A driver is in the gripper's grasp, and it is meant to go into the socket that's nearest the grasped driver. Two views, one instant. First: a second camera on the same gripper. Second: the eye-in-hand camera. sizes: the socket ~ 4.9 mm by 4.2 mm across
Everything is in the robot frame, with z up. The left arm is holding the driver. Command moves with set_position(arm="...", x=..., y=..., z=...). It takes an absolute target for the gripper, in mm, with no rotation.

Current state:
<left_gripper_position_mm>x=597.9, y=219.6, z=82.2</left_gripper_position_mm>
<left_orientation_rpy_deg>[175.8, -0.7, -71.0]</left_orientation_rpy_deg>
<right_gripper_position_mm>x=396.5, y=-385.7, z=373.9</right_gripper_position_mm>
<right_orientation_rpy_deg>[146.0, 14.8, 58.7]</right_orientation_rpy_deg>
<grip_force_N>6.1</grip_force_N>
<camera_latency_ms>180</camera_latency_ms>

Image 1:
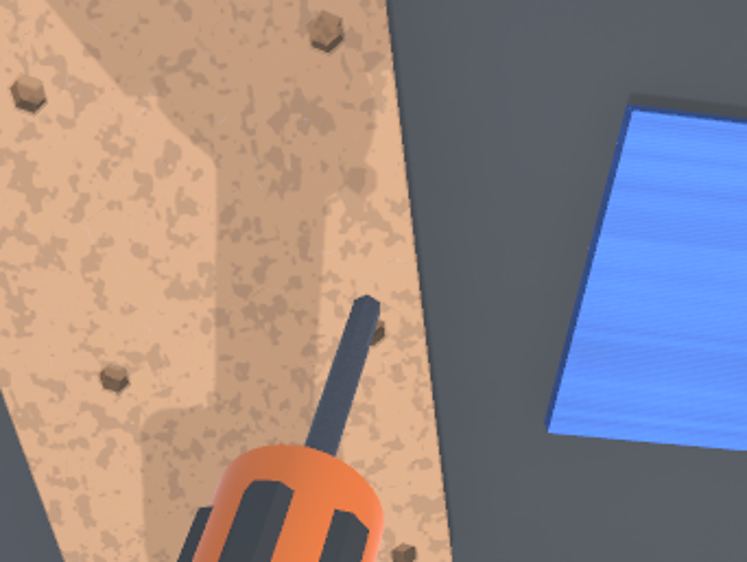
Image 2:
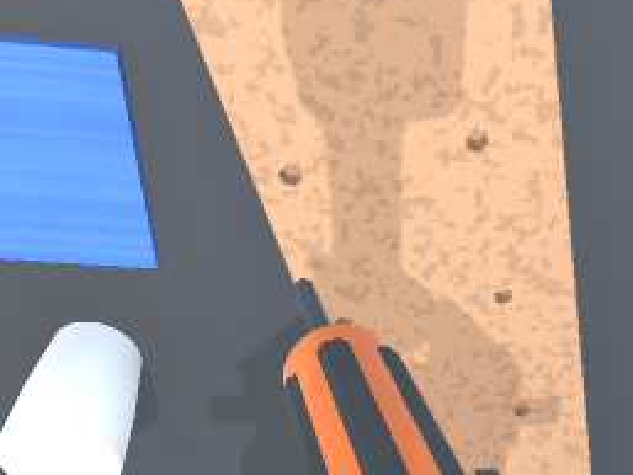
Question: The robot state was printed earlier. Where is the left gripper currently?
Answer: x=597.9, y=219.6, z=82.2
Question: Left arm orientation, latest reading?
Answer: [175.8, -0.7, -71.0]
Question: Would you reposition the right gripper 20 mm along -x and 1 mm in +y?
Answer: set_position(arm="right", x=376.5, y=-384.7, z=373.9)
